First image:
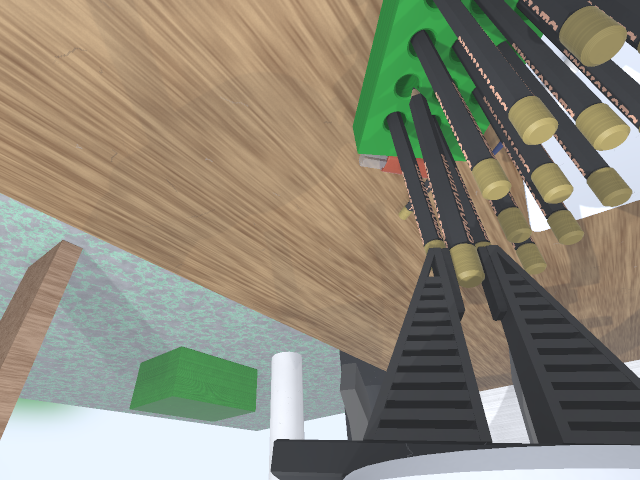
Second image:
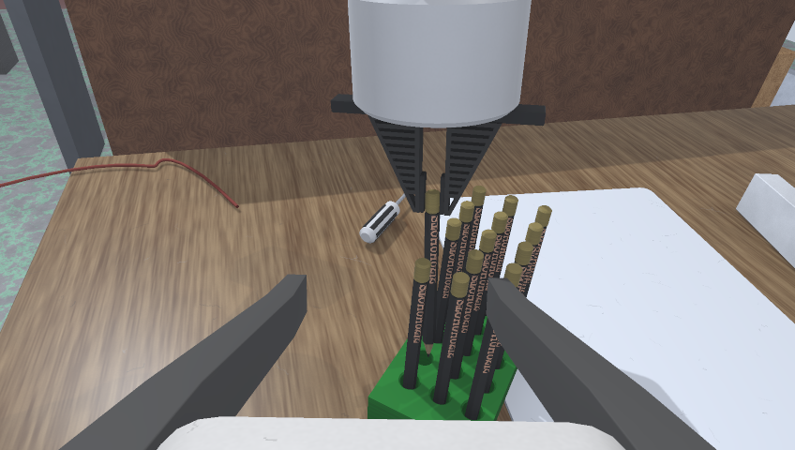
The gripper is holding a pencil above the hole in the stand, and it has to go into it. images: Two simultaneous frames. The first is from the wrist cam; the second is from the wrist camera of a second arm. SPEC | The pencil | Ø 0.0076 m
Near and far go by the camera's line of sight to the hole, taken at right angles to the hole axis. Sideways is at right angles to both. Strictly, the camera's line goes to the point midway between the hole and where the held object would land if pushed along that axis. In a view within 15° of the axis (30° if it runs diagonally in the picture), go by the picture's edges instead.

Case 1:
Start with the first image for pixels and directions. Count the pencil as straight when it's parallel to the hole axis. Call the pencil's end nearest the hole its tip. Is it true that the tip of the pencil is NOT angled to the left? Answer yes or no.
yes
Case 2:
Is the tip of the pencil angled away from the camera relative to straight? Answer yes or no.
yes
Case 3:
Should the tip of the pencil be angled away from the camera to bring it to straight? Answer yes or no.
no
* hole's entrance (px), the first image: (407, 87)
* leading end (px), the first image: (413, 88)
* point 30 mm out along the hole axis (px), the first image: (422, 125)
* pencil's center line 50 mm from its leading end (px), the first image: (431, 149)
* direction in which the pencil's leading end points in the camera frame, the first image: [0.04, -0.75, 0.66]
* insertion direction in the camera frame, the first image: [-0.06, -0.80, 0.60]
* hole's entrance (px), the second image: (424, 356)
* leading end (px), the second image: (428, 356)
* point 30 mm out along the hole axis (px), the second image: (428, 322)
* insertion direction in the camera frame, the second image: [-0.06, 0.80, 0.59]
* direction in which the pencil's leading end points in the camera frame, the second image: [0.01, 0.86, 0.51]
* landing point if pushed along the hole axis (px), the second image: (428, 357)
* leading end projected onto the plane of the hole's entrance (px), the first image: (413, 86)
